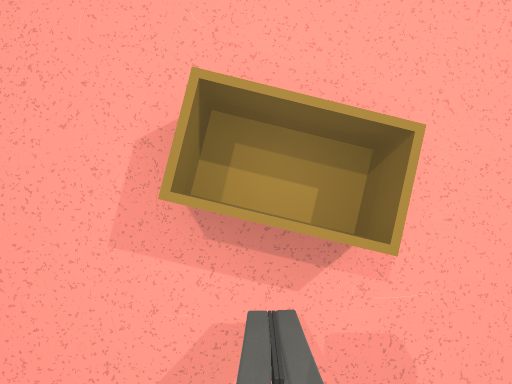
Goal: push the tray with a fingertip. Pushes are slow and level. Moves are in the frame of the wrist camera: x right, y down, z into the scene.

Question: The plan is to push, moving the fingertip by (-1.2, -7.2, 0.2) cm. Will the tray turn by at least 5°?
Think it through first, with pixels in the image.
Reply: The push goes from (271, 322) to (245, 170).
In the image, it goes mostly up.
The center of mass is at (286, 168).
The push's line passes left of the center of mass.
Pushing up, left of the center of mass, turns it clockwise.
Answer: Yes

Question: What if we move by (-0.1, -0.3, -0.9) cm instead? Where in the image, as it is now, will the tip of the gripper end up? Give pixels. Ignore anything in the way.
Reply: (271, 324)

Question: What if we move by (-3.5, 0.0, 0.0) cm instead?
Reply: (196, 322)

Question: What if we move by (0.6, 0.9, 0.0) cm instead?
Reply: (285, 340)
